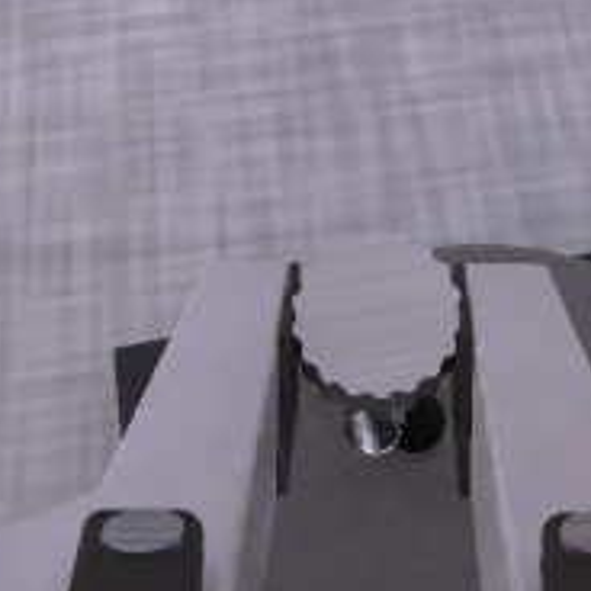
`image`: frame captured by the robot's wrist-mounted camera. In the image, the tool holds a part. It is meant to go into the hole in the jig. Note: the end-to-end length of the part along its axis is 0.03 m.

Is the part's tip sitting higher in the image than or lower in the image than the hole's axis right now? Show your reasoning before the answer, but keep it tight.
Leading end at (372, 426), hole at (415, 417)
Gap along the axis ≈ 1.3 mm
Pushed straight in, it lands at (372, 429)
Its miss has a component of 12.0 px toward the bottom of the picture
Scale that way ≈ 10.39 px/mm
Offset = 12.0 / 10.39 = 1.2 mm
=> Lower

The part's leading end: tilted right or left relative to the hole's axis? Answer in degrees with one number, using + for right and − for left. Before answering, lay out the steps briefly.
Leading end at (372, 426)
20 mm back along its center line: (375, 353)
If it were straight, that would be at (373, 368)
The difference has a component of 1.8 px right
At about 11.3 px/mm, that's 1.8 / 11.3 = 0.2 mm
Its rear end leans asin(0.2 / 20) = 1° that way, so its leading end points left
=> -1

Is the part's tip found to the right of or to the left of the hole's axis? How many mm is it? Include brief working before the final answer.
Leading end at (372, 426), hole at (415, 417)
Gap along the axis ≈ 1.3 mm
Pushed straight in, it lands at (372, 429)
Its miss has a component of 42.5 px left
Scale that way ≈ 9.94 px/mm
Offset = 42.5 / 9.94 = 4.3 mm
=> Left, 4.3 mm

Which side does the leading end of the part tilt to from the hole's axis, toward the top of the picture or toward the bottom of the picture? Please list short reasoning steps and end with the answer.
Leading end at (372, 426)
20 mm back along its center line: (375, 353)
If it were straight, that would be at (373, 368)
The difference has a component of 15.1 px toward the top of the picture
At about 11.52 px/mm, that's 15.1 / 11.52 = 1.3 mm
Its rear end leans asin(1.3 / 20) = 4° that way, so its leading end points toward the bottom of the picture
=> Down
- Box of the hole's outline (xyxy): [384, 385, 446, 450]
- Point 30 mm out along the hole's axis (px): (425, 324)
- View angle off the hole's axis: 14°
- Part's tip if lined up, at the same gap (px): (415, 414)
